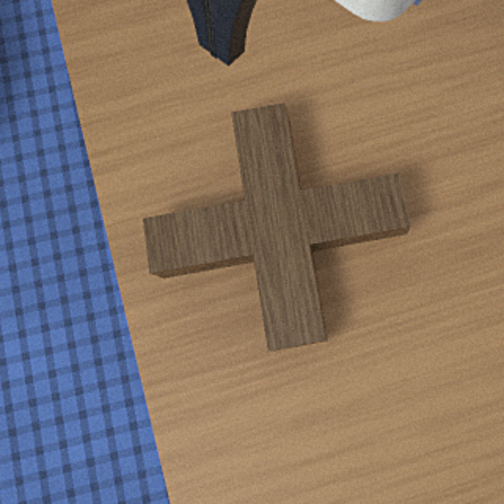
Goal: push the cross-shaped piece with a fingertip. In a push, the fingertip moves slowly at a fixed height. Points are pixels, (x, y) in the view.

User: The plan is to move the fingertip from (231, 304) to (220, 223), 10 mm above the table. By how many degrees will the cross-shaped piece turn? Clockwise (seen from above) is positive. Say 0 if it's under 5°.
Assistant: 24
